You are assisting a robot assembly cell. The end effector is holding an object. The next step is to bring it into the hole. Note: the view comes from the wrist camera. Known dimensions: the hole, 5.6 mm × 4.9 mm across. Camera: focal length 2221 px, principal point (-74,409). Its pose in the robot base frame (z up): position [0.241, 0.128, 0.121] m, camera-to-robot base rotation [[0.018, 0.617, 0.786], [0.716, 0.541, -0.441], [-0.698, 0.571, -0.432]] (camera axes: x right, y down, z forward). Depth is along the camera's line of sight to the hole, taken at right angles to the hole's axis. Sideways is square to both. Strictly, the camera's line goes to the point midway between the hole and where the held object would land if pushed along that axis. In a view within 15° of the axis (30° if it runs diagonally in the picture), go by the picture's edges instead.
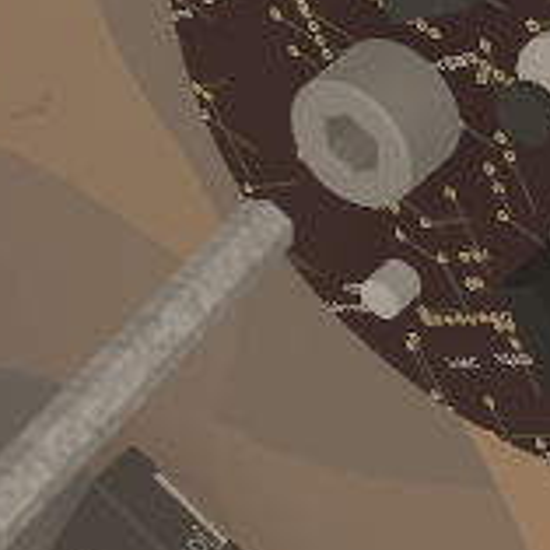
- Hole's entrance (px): (347,147)
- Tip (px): (271,218)
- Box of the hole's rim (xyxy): [321, 119, 372, 174]
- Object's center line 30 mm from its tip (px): (21,482)
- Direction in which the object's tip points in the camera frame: [0.65, -0.65, 0.40]
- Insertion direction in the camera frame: [0.70, -0.57, 0.43]
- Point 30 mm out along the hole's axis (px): (94,360)
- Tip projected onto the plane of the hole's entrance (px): (366,138)

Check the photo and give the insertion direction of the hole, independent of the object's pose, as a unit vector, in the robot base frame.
[0.00, 0.00, -1.00]

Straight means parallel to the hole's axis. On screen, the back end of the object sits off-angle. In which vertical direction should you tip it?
Up

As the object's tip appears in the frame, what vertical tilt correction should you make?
Tip tilted down

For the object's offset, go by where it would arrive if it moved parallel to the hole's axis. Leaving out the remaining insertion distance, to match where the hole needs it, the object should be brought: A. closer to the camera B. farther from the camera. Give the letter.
B

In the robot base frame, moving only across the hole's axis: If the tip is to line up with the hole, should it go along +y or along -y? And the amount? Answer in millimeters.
-y, 1.6 mm

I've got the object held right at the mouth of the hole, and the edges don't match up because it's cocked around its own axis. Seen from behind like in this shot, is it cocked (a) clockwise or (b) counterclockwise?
a

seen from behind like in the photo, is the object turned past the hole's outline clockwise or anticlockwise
clockwise

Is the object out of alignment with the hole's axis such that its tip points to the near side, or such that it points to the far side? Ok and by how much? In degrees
Near side, 2°

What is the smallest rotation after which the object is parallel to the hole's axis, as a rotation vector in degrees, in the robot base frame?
[4, -4, 0]

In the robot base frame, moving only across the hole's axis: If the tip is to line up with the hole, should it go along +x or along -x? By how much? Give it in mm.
+x, 2.1 mm
